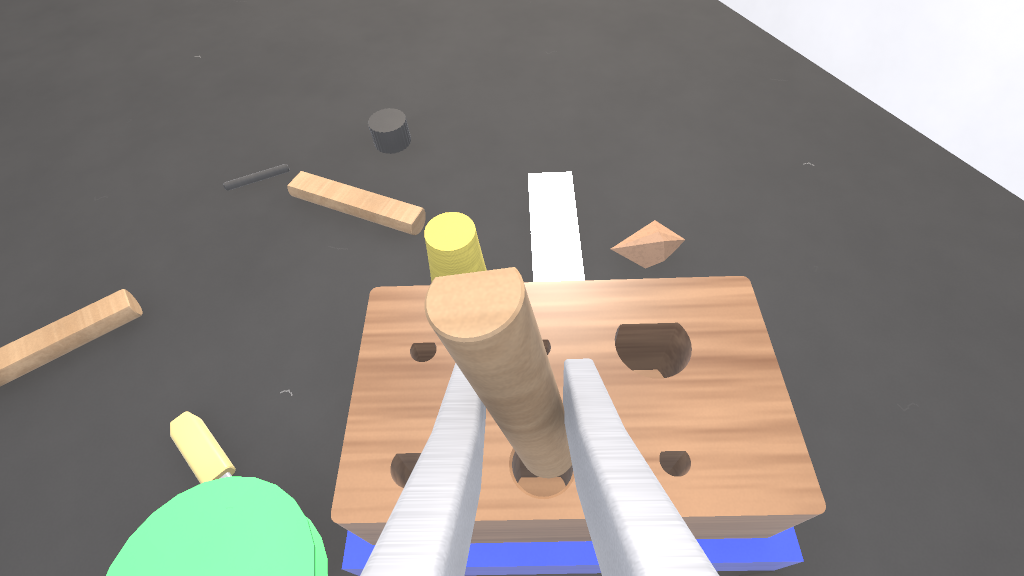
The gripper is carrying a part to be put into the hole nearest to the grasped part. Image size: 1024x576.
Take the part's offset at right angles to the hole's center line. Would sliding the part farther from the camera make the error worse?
Yes
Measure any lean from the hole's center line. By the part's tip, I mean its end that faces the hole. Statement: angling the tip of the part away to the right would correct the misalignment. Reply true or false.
false
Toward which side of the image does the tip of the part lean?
Right
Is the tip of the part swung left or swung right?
It's swung right.
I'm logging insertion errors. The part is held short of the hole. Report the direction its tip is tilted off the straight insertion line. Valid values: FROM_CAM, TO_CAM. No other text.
FROM_CAM
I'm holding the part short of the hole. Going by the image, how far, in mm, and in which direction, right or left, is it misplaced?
1.5 mm, right
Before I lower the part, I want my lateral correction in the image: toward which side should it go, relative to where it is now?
The left.
